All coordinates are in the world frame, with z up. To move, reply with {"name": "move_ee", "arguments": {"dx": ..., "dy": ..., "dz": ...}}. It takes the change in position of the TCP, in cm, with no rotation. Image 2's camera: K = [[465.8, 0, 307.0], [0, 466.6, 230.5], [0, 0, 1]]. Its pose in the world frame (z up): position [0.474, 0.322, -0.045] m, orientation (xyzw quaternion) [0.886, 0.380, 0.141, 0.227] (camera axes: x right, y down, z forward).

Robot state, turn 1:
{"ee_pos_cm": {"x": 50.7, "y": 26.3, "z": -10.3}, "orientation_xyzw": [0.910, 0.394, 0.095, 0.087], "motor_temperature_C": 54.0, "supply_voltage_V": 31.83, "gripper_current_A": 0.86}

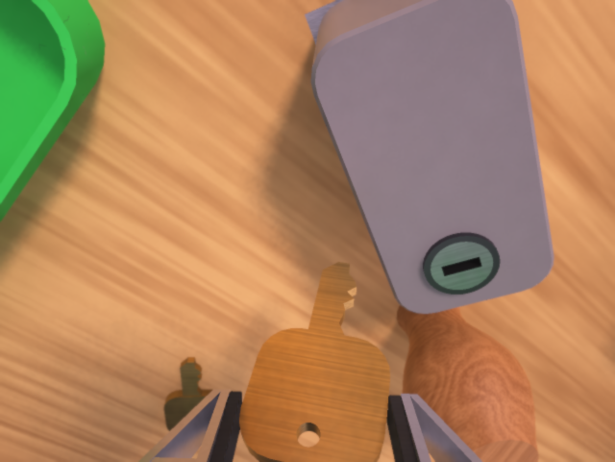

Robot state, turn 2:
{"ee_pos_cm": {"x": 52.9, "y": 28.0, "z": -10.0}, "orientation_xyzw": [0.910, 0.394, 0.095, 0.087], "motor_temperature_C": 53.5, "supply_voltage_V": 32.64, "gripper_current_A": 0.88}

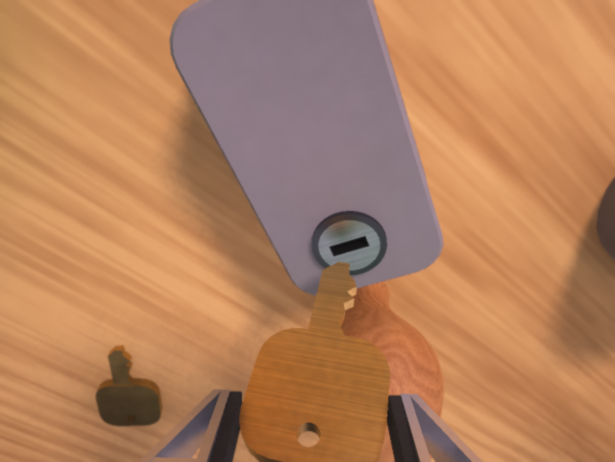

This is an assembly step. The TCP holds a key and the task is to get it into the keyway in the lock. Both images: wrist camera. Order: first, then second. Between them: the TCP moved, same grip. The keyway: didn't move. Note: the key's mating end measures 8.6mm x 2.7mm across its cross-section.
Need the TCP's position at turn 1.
{"x": 50.7, "y": 26.3, "z": -10.3}
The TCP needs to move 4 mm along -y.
{"name": "move_ee", "arguments": {"dx": 0.0, "dy": -0.4, "dz": 0.0}}
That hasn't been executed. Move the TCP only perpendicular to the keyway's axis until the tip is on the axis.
{"name": "move_ee", "arguments": {"dx": 0.1, "dy": 0.1, "dz": 0.0}}
